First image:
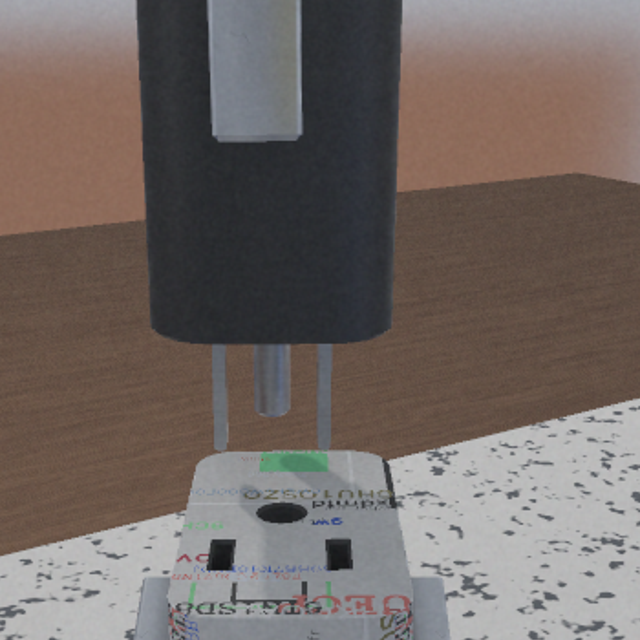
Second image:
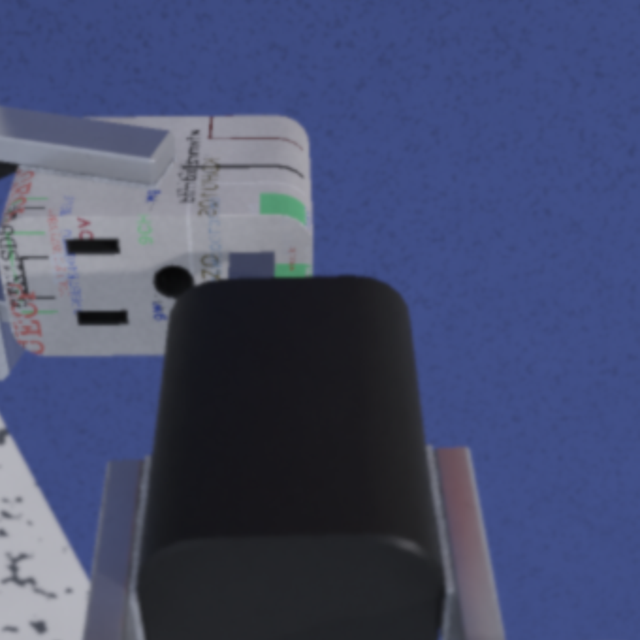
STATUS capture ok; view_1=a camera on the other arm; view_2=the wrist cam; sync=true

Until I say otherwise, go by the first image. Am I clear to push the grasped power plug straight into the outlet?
Not yet. Shift the grasped power plug 0.9 mm right and 22.8 mm toward the camera. Then push it straight in.
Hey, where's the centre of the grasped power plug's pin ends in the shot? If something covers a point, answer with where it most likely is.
(272, 427)
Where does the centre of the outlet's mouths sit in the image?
(281, 534)
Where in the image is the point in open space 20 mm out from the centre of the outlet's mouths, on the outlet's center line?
(278, 363)
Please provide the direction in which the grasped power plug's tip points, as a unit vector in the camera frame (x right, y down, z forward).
[-0.01, 0.93, 0.36]
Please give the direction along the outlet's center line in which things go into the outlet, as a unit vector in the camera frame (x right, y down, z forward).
[0.00, 0.94, 0.35]
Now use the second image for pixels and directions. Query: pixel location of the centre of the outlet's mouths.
(133, 282)
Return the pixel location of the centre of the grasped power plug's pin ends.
(291, 290)
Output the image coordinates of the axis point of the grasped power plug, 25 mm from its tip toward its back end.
(291, 410)
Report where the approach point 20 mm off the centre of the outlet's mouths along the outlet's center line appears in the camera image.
(119, 371)
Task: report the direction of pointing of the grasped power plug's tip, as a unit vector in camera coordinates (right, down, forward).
[-0.01, -0.64, 0.76]
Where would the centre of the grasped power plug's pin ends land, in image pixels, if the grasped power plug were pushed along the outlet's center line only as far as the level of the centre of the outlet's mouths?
(290, 272)
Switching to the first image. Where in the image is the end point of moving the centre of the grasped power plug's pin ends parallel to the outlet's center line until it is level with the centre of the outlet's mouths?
(272, 459)
